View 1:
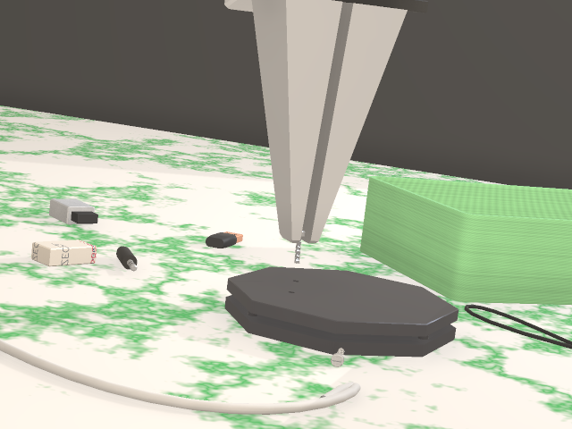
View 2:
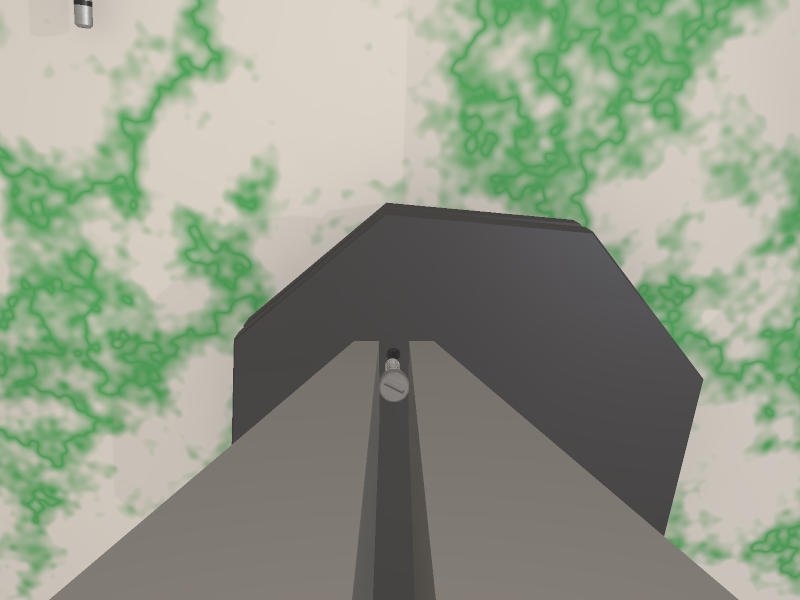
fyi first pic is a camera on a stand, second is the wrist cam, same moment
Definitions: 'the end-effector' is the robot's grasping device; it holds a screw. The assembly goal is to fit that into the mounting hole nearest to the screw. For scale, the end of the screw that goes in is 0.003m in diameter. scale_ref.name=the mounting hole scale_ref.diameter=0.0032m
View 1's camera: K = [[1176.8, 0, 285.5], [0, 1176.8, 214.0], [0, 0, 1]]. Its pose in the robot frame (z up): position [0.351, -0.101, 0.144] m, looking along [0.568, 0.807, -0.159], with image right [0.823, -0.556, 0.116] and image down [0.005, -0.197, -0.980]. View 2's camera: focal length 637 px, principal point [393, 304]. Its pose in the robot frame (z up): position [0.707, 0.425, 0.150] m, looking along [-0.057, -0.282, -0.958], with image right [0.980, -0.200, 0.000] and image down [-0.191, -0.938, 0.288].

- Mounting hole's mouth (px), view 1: [295, 281]
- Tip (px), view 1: [296, 263]
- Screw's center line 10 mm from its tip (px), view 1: [298, 243]
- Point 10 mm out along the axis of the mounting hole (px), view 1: [298, 261]
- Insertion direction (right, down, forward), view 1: [-0.12, 0.98, 0.16]
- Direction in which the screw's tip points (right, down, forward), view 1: [-0.08, 1.00, 0.03]
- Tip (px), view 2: [392, 364]
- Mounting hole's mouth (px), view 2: [393, 354]
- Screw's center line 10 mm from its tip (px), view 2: [393, 377]
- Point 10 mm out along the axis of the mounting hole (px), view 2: [393, 371]
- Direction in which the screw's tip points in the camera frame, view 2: [-0.02, -0.16, 0.99]
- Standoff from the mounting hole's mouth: 9.0 mm
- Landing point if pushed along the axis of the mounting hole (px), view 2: [392, 349]
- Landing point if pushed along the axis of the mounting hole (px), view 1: [294, 280]

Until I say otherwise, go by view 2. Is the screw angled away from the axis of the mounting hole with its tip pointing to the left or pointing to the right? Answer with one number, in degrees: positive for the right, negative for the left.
-1

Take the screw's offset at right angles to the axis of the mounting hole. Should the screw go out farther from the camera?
Yes

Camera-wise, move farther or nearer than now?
Farther

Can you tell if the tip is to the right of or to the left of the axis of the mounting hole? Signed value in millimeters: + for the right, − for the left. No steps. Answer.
-0.2

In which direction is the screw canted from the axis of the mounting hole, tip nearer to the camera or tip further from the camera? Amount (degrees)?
8° further

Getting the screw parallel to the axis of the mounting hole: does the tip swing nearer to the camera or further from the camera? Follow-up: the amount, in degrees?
8° nearer
